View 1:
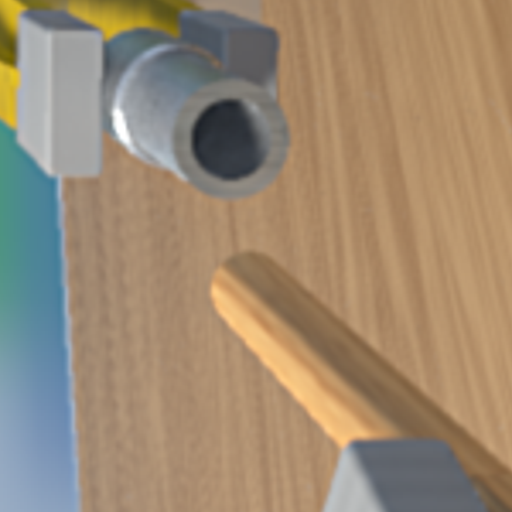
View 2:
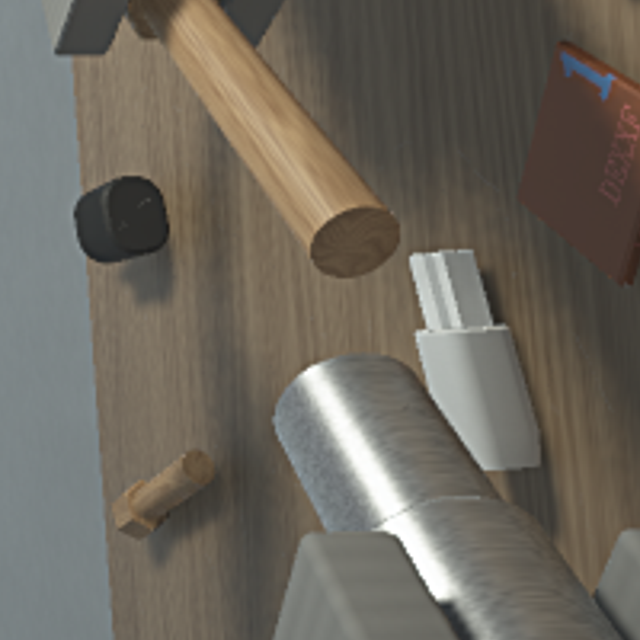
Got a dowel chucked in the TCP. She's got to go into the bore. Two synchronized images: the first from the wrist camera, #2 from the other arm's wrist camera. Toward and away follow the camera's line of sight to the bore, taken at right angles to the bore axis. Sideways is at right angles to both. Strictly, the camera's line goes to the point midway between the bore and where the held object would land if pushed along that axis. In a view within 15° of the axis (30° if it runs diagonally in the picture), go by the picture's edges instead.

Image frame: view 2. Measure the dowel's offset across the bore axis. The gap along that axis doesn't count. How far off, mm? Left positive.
-11.1 mm

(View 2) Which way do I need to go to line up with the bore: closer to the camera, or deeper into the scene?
Deeper into the scene.

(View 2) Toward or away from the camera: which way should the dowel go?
Away from the camera

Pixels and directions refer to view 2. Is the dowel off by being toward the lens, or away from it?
Toward the lens, 15.3 mm.

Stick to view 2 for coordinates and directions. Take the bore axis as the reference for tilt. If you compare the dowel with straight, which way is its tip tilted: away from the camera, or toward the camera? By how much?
Away from the camera, 2 degrees
